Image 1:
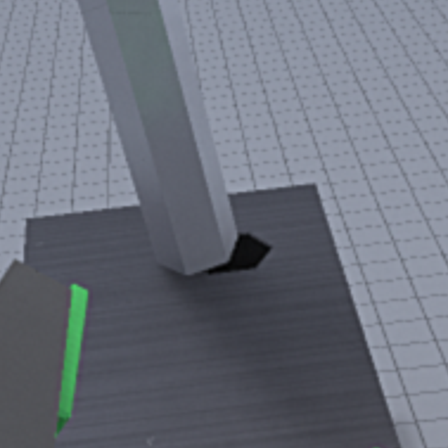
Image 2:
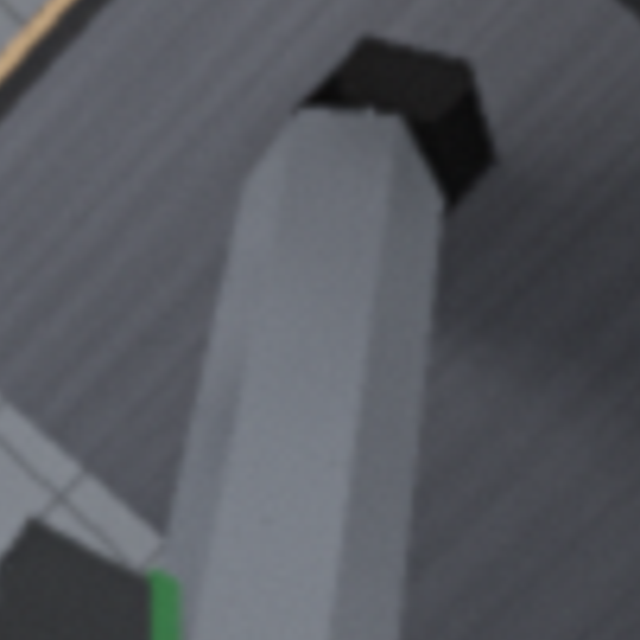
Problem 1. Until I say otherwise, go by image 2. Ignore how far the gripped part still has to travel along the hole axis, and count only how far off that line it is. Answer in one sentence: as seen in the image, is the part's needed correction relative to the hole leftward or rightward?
Its needed correction is rightward.
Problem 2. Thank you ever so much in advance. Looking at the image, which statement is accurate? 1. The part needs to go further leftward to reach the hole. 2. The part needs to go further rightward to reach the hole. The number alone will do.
2
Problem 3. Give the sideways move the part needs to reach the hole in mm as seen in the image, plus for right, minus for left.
+2.8 mm
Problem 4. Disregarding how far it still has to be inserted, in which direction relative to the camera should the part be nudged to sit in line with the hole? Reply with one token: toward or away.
toward
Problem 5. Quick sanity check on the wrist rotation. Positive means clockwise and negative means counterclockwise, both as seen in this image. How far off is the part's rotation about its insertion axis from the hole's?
-10°
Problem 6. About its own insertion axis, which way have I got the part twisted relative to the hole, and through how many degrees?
Counterclockwise, through 10 degrees.
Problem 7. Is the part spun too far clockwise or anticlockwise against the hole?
anticlockwise
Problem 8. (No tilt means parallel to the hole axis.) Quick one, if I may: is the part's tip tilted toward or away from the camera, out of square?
Toward
